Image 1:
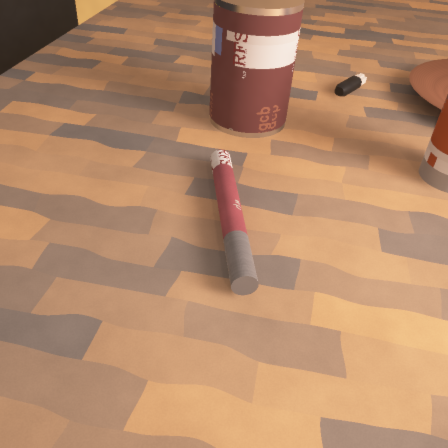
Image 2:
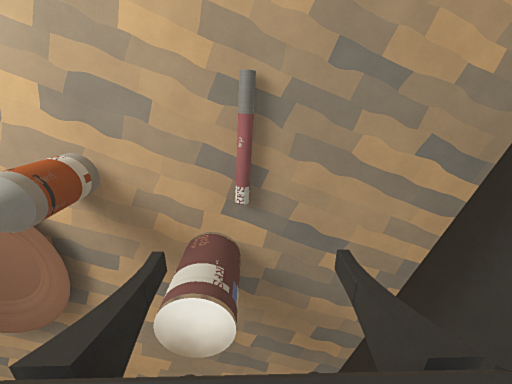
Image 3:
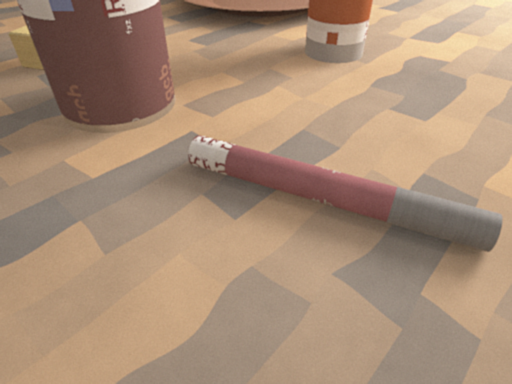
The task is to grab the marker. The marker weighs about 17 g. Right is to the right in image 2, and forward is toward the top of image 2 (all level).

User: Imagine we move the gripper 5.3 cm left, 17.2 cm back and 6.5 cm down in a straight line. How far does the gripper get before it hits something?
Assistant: About 10.5 cm
